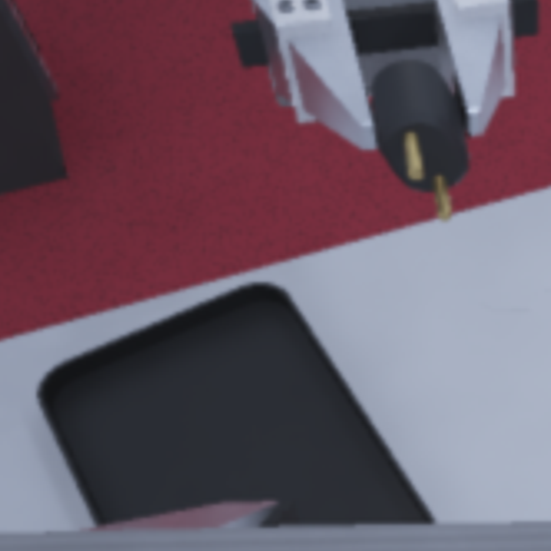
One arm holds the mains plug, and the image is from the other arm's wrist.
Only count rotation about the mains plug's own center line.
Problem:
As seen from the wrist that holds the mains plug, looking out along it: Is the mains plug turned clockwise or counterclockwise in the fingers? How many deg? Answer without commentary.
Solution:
clockwise, 22°
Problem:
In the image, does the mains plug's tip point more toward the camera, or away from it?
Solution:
toward
